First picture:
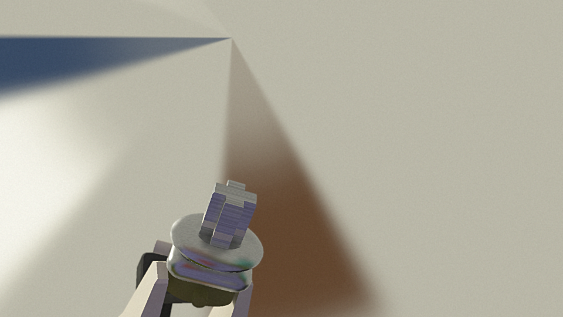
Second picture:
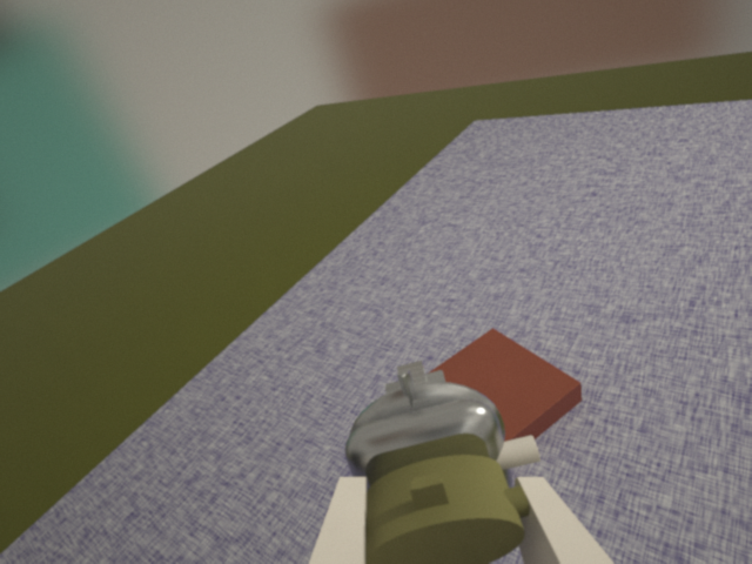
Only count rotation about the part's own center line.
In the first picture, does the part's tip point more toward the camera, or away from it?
toward

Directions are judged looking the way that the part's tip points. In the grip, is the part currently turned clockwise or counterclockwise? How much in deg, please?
counterclockwise, 16°

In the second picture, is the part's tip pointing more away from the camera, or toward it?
away

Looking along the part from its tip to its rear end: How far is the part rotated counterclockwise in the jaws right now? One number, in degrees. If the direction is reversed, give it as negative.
-16
